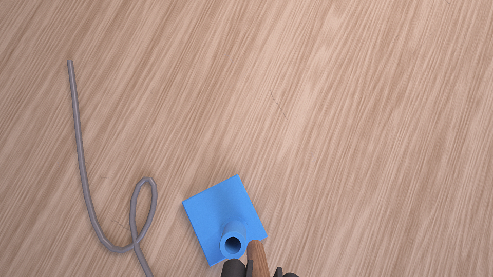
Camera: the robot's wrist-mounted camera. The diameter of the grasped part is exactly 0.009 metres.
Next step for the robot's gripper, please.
Swing the grasped part's tail end 2.5 degrees nearer to the camera, pivoting on its tip. Shift the grasped part 12 mm to the left and 2 mm further from the camera. Then slide it straight in.

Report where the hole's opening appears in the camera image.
(232, 245)

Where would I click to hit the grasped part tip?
(255, 247)

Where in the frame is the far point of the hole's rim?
(232, 254)

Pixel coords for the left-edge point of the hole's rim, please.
(224, 245)

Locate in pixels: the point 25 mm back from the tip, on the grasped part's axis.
(258, 271)

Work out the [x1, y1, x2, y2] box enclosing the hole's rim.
[224, 236, 241, 254]

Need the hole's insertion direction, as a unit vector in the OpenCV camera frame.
[-0.01, 0.14, 0.99]

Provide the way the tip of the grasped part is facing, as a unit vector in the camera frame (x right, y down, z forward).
[-0.01, 0.10, 0.99]

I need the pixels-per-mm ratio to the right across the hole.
1.8

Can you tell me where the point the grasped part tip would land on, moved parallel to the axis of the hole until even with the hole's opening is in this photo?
(254, 242)
